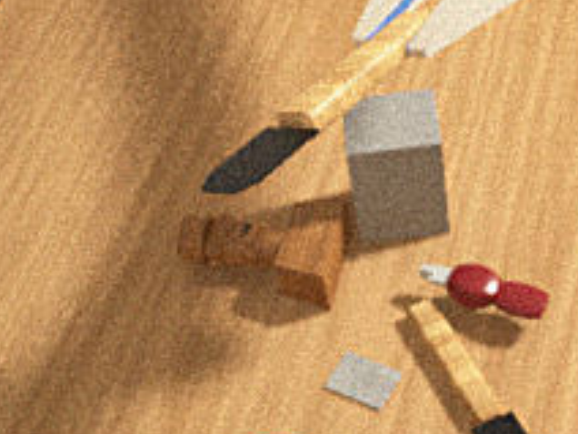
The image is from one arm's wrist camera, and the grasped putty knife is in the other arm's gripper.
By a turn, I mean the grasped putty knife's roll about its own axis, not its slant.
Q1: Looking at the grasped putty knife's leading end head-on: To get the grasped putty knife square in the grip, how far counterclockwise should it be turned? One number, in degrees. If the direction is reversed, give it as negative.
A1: -11

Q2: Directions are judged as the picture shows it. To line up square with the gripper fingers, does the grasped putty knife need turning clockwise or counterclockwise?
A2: clockwise

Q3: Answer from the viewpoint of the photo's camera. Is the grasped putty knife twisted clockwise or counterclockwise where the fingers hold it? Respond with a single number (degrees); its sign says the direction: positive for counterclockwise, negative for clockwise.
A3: +11

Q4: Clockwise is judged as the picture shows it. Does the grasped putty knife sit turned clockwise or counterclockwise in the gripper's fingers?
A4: counterclockwise
